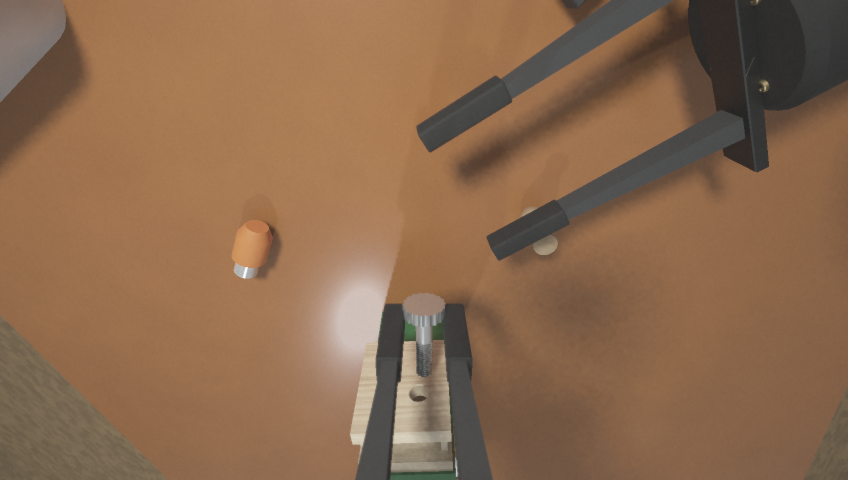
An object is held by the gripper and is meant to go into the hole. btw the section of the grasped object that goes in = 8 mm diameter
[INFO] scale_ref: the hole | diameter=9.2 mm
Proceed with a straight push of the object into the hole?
No. Swing the object's tail end 4 degrees left and 7 degrees towards the camera, pivoting on its tip. Shift the object 4 mm left and 6 mm towards the camera. Then push it straight in.

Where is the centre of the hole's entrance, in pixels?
(418, 392)

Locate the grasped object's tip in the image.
(424, 372)

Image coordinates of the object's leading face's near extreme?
(424, 377)

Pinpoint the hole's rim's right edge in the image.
(428, 391)

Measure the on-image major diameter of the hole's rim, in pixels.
19

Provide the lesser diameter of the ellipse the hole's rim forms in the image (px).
16

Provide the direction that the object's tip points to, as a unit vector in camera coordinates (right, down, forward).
[0.00, 0.92, 0.40]

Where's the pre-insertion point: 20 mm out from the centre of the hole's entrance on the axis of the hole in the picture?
(415, 364)

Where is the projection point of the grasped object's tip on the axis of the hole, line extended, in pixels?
(417, 382)

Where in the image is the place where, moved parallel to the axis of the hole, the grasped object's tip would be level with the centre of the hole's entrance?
(425, 382)

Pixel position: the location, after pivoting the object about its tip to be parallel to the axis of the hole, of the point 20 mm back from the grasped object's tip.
(421, 342)
